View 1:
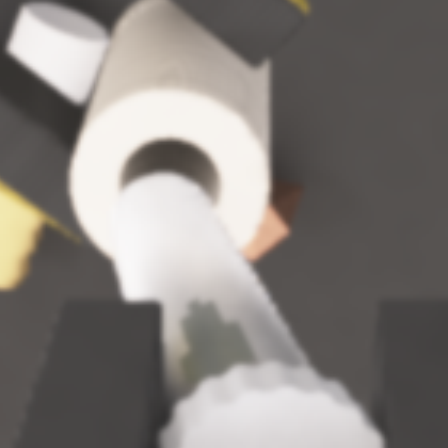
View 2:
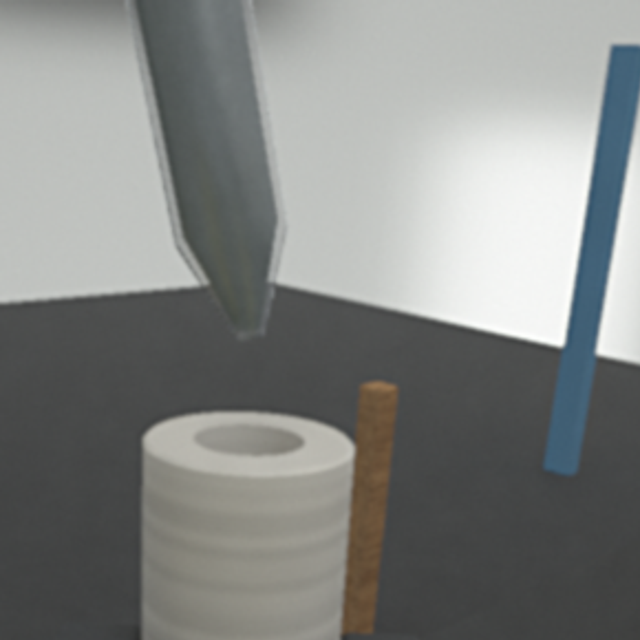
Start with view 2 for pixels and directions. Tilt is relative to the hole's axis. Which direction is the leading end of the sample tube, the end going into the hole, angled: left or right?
right

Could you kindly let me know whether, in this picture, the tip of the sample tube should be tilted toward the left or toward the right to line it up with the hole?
The tip should be tilted toward the left.

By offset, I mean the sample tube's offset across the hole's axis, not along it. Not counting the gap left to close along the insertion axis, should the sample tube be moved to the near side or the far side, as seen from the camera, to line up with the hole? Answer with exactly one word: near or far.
far

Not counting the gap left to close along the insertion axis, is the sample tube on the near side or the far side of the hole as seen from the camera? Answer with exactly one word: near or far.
near
